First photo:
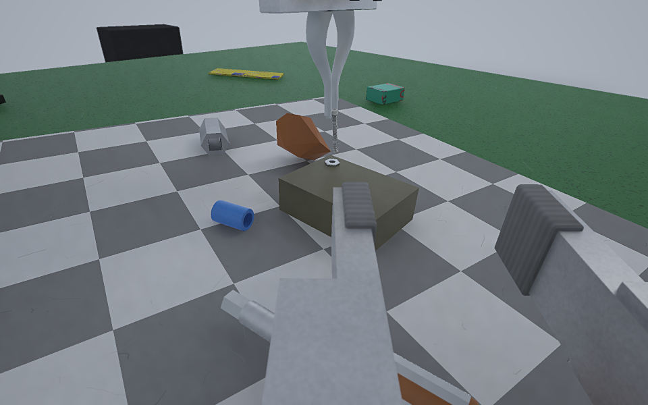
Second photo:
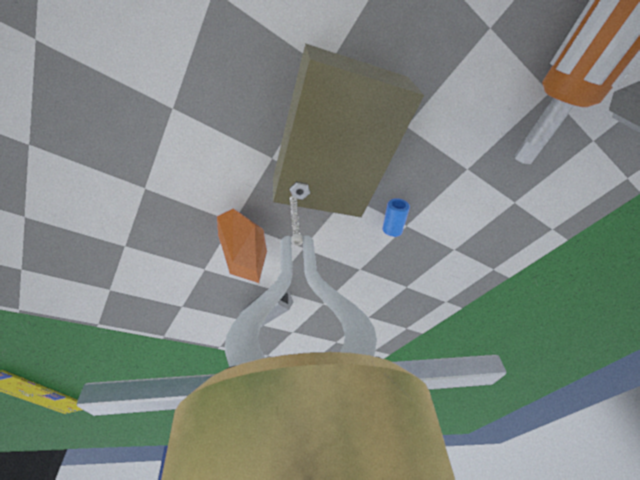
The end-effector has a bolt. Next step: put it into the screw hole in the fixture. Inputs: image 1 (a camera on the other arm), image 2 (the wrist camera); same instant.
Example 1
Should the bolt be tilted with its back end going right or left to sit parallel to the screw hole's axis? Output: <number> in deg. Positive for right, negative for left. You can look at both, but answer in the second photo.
-0.8
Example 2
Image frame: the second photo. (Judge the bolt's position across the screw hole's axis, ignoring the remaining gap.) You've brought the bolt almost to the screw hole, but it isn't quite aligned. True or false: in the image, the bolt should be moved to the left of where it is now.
False
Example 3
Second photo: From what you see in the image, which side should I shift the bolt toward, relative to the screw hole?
The right
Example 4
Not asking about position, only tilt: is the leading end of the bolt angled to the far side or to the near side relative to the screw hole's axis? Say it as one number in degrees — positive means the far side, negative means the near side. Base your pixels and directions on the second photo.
-5.2
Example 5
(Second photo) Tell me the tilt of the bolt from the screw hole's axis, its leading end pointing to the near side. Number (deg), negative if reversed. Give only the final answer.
5.2
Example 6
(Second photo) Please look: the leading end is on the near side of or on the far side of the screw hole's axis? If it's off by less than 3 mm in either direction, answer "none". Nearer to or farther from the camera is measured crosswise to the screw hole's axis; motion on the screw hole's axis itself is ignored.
none
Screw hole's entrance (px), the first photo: [332, 161]
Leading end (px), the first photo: [335, 151]
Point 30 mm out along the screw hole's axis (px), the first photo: [334, 114]
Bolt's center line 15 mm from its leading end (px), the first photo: [334, 128]
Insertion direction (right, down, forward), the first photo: [-0.04, 0.85, 0.52]
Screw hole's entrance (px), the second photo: [299, 191]
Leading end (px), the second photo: [293, 198]
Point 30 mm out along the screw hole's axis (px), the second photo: [304, 235]
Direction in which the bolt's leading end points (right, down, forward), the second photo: [-0.12, -0.76, 0.64]
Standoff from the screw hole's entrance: 5.6 mm
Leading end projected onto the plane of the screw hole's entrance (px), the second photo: [292, 191]
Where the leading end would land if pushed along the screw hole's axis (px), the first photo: [335, 159]
